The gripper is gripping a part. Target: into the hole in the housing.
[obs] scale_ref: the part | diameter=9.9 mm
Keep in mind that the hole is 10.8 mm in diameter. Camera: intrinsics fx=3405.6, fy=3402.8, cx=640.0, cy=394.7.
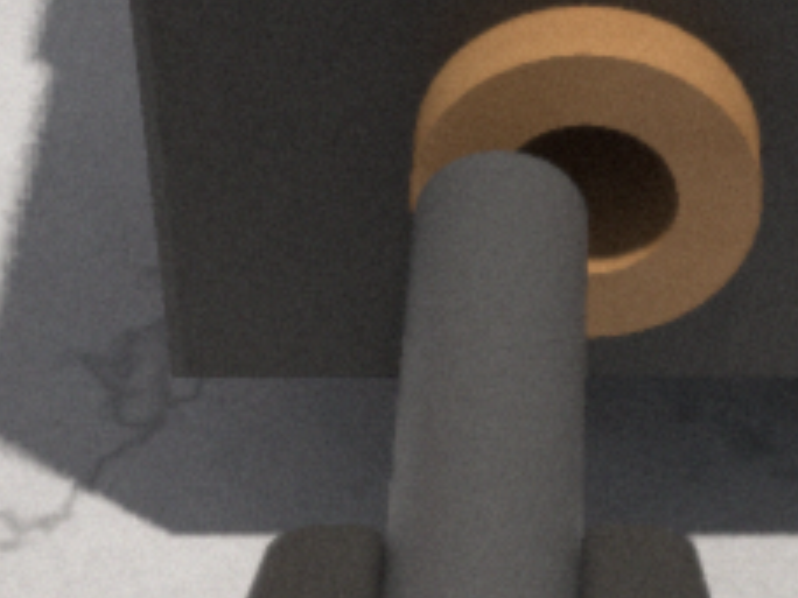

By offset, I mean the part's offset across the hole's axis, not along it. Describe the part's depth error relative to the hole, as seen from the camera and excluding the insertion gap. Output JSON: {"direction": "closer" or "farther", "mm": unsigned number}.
{"direction": "closer", "mm": 2.0}

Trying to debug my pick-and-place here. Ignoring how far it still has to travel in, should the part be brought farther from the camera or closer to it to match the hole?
Farther

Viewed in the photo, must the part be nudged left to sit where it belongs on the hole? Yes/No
No

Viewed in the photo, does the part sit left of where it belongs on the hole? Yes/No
Yes

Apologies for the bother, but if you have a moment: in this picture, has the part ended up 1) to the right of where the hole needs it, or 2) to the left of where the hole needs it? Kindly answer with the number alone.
2
